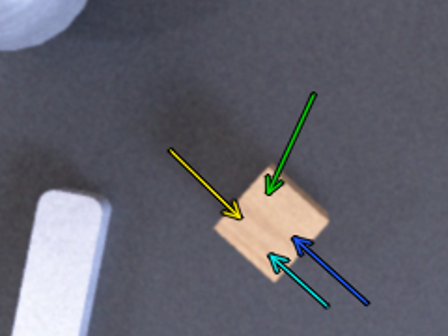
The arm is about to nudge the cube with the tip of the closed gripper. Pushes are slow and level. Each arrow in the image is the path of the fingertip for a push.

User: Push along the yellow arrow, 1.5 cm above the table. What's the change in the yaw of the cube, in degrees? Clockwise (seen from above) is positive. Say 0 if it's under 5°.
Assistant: -25
